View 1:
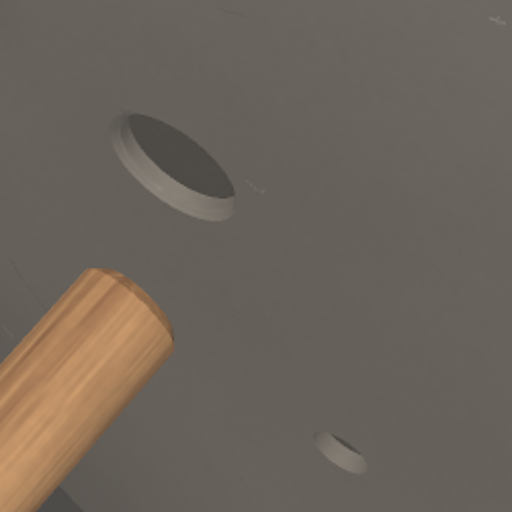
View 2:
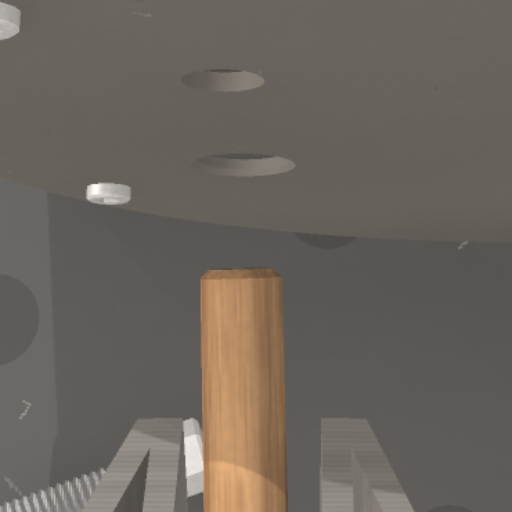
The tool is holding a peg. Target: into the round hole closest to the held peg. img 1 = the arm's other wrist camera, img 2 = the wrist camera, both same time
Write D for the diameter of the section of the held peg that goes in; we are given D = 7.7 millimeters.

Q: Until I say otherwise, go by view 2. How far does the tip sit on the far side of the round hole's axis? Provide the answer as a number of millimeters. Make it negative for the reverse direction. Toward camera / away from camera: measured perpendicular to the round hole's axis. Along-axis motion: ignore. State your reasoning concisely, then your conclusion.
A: View 2: tip at [240, 268], round hole at [242, 165]
View 1: tip at [137, 301], round hole at [172, 167]
Let g be the gap along the axis, d the offset away from view 2's camera, and s the offset to the right in view 2
s ≈ 0.0 mm
In view 2 it looks 9.7 mm out along the axis: 0.98 g + 0.21 d = 9.7
In view 1 it looks 3.4 mm across the axis (right is positive): -0.72 d + 0.7 s = 3.4
Solving: g = 10.9 mm, d = -4.7 mm
Final answer: -4.7
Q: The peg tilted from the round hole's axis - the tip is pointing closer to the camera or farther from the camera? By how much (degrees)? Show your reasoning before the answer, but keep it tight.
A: If it were straight, the peg would be seen about 82° from end-on
It's seen about 91° from end-on
Its tail end leans 91 - 82 = 9° farther from the camera, so its tip points closer to the camera
Final answer: closer, 9 degrees
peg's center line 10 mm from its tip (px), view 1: [36, 415]
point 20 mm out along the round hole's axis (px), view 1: [7, 389]
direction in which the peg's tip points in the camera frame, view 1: [0.67, -0.63, 0.38]
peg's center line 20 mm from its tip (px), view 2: [245, 490]
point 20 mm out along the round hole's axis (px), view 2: [239, 371]
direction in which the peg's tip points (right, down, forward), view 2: [-0.03, -0.98, 0.19]
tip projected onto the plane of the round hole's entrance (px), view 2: [242, 154]
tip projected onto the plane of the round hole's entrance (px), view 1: [224, 180]
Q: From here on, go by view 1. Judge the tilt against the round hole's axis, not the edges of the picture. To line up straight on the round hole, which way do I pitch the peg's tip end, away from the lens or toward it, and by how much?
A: Away from the lens, 8°
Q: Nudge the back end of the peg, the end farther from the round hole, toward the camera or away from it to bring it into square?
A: Toward the camera
